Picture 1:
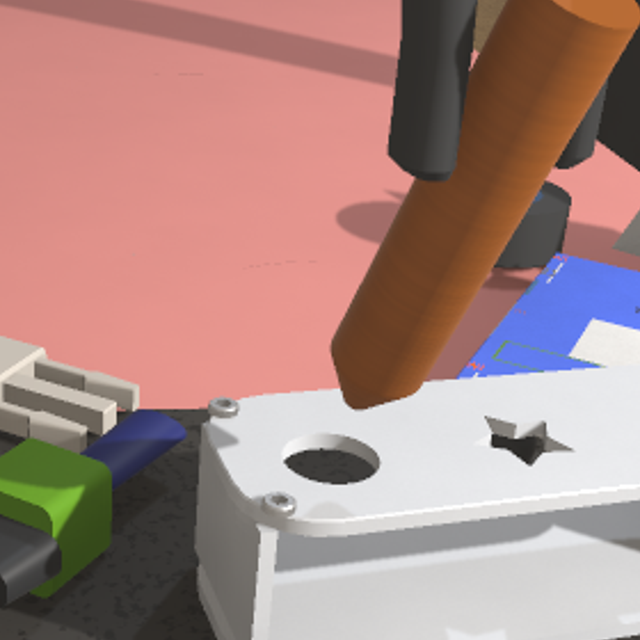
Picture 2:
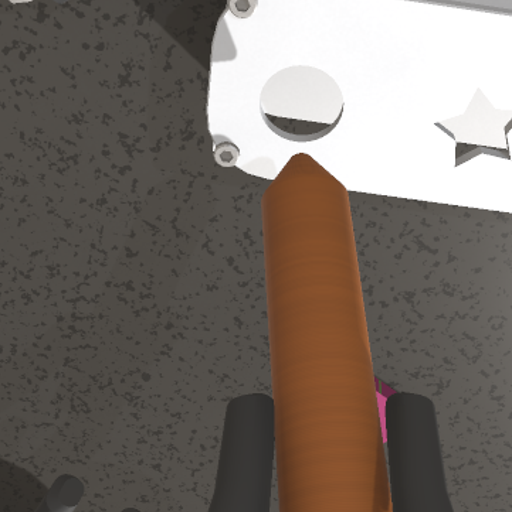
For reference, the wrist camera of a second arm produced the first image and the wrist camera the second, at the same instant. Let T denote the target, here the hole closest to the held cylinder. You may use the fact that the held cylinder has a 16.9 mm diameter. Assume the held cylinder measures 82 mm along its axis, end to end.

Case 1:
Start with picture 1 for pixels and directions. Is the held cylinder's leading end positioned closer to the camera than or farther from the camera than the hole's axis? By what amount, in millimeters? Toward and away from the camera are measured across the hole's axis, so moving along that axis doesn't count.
Closer, 4.4 mm

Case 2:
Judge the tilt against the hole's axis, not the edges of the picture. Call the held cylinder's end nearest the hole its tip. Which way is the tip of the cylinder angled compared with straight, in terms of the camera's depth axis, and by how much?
Away from the camera, 16°

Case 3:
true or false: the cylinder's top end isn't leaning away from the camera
true

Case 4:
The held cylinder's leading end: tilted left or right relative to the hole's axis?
Left

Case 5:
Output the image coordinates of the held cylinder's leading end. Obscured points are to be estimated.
(355, 401)

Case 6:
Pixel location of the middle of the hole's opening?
(331, 458)

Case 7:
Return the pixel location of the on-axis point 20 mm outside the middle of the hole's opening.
(342, 359)

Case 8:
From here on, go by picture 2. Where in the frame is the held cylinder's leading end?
(300, 159)

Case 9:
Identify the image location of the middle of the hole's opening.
(301, 104)

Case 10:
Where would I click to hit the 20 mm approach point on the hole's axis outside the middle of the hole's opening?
(298, 149)

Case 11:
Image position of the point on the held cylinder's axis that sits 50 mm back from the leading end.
(324, 397)

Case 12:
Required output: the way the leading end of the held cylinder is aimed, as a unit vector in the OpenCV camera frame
[-0.07, -0.81, 0.59]

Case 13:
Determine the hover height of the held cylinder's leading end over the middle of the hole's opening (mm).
14.4 mm

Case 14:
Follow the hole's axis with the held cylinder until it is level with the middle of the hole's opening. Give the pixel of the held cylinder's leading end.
(302, 127)

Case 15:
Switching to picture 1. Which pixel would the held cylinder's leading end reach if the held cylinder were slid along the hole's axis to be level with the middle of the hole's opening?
(346, 472)

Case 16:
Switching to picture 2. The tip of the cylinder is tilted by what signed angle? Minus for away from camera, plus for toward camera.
+21°

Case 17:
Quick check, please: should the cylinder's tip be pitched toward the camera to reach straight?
No

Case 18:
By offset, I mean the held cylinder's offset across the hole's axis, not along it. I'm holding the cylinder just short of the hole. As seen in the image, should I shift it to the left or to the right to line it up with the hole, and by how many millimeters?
To the left, 0.7 mm
